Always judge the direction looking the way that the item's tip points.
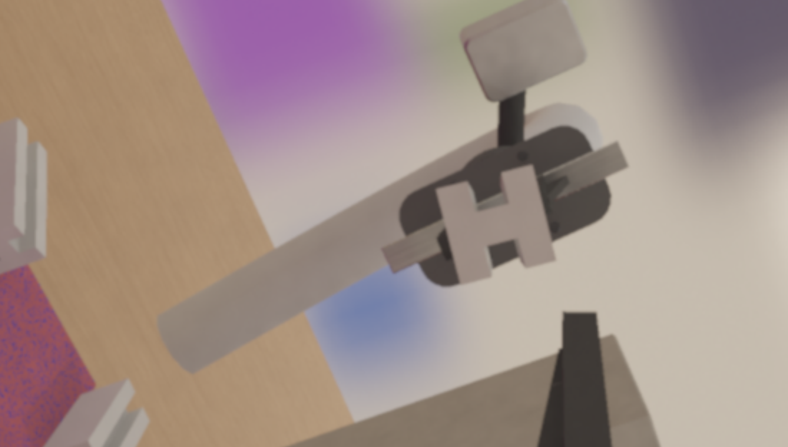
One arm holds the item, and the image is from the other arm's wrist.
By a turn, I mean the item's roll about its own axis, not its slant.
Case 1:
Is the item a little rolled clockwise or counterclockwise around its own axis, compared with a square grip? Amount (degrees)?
Counterclockwise, 10°
